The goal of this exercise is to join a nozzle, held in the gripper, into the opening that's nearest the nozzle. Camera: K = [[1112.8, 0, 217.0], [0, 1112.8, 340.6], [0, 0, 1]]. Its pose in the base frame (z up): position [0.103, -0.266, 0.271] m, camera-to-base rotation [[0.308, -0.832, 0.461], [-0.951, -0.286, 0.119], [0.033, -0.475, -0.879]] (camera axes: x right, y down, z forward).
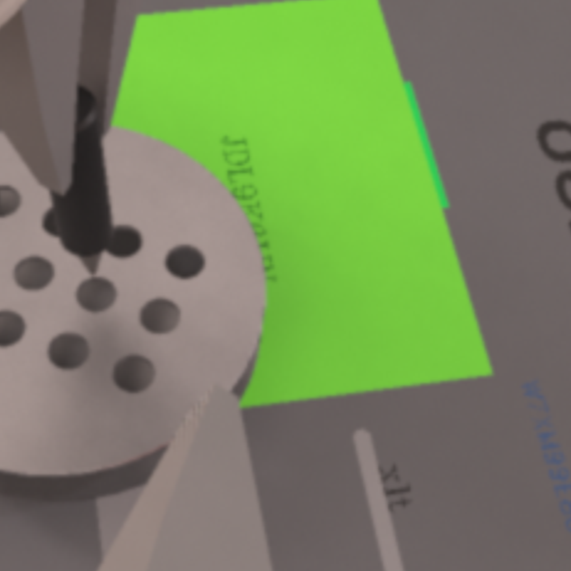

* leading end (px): (92, 271)
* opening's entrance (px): (96, 294)
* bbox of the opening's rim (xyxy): [75, 276, 117, 312]
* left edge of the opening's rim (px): (75, 296)
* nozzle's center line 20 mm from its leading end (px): (85, 228)
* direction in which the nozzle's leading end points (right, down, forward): [-0.01, 0.46, 0.89]
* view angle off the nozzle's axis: 31 deg
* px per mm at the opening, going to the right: 3.8
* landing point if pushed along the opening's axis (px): (95, 295)
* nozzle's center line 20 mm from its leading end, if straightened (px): (87, 227)

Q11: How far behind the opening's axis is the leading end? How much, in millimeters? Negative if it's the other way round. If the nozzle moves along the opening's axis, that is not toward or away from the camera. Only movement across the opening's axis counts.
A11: -0.3

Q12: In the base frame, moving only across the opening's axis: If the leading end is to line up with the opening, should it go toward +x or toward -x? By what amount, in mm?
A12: 0.3 mm +x

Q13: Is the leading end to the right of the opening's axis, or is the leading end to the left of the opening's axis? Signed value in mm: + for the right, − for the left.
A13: -0.2

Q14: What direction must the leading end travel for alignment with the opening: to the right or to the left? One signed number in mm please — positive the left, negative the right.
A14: -0.2

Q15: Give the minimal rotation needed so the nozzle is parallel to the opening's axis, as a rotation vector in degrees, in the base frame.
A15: [1, 1, 0]

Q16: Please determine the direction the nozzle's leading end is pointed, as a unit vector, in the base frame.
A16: [0.02, -0.02, -1.00]
